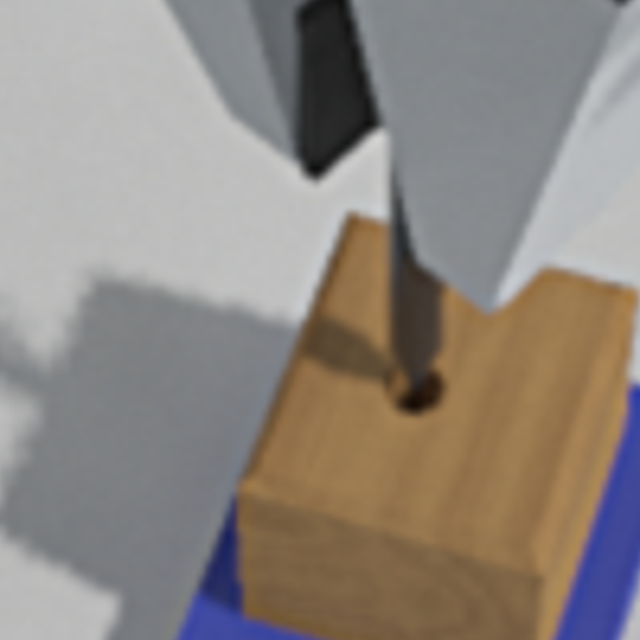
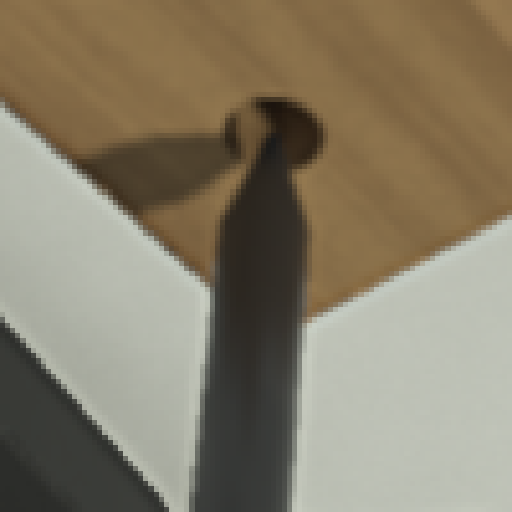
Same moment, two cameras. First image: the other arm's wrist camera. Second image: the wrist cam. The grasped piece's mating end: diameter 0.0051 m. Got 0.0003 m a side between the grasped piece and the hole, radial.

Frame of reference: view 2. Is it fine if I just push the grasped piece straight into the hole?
Yes. It's lined up and straight, so guide it straight in.

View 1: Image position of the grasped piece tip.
(414, 386)

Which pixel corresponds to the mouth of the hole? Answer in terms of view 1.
(414, 388)

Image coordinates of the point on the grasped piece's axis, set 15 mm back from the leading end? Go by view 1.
(416, 293)

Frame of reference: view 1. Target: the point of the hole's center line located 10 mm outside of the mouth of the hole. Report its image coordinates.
(416, 327)

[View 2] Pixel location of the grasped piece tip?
(272, 137)

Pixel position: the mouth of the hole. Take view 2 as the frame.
(274, 135)

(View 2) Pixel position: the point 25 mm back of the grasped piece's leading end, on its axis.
(243, 480)

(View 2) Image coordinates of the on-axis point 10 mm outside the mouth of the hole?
(263, 263)

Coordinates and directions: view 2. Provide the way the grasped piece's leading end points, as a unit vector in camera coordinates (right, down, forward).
[0.00, -0.82, 0.57]

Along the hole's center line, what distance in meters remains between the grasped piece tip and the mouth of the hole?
0.000 m

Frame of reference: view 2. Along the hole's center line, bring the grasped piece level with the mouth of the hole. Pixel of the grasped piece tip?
(272, 135)

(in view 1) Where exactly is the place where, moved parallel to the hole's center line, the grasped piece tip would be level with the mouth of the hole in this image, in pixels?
(414, 387)
